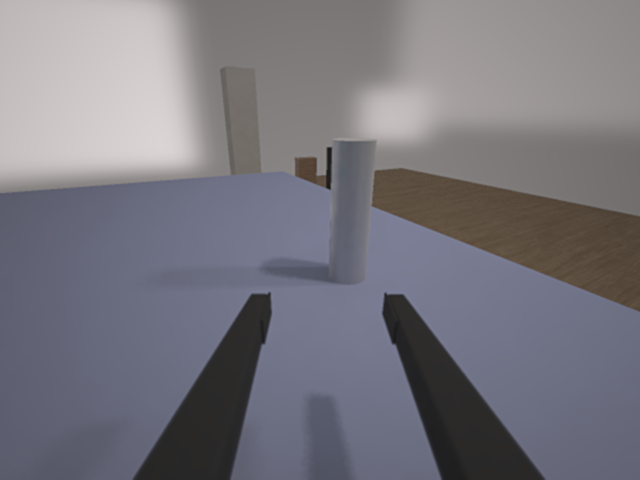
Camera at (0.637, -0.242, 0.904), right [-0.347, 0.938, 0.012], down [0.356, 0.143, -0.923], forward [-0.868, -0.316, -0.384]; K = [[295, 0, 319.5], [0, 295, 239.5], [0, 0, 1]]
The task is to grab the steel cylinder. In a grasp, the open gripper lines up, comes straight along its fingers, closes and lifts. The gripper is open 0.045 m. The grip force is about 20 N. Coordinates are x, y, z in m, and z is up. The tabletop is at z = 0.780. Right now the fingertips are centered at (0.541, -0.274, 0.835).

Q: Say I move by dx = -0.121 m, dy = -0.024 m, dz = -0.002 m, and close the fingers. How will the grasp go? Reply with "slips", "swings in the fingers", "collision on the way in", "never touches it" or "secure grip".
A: secure grip

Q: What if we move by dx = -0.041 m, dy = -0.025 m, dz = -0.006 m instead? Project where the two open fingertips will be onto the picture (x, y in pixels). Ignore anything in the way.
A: (268, 263) and (349, 263)

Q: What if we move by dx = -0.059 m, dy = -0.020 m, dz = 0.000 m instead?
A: (289, 241) and (364, 242)

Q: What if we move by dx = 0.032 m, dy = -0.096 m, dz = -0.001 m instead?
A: (27, 298) and (137, 298)
